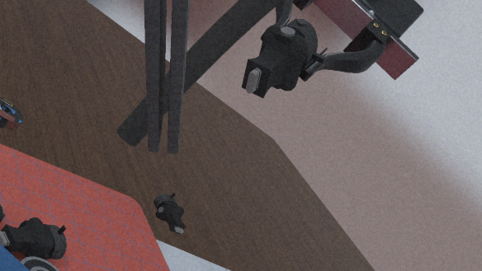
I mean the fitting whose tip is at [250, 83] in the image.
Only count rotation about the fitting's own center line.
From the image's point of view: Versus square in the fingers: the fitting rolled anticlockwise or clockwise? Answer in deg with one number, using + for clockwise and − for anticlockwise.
-21.1

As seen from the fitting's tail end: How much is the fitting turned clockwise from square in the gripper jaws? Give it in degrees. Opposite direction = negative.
21.1

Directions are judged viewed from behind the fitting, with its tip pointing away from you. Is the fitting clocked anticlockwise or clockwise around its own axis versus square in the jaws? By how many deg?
Clockwise, 21.1°

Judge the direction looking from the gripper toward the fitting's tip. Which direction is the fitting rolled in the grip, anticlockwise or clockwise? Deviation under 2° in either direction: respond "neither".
Clockwise
